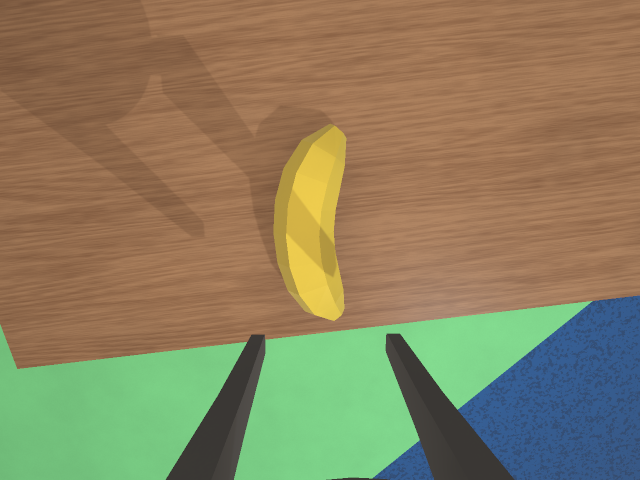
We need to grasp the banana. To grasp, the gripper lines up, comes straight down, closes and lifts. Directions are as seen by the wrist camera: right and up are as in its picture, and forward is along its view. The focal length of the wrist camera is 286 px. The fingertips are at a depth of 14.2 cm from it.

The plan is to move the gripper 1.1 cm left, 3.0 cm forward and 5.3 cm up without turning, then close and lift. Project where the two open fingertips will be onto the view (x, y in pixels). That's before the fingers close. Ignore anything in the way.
[257, 235] and [356, 235]

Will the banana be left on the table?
No

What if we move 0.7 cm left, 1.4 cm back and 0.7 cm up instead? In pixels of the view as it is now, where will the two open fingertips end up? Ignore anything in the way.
[244, 339] and [378, 338]

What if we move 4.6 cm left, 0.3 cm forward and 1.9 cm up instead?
[175, 303] and [293, 302]

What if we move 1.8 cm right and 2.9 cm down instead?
[301, 402] and [421, 400]

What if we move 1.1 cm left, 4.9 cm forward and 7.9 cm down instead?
[262, 435] and [352, 434]

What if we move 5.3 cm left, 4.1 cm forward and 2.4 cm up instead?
[195, 282] and [289, 282]

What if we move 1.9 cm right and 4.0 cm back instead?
[298, 383] and [465, 381]

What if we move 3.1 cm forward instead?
[275, 324] and [374, 323]
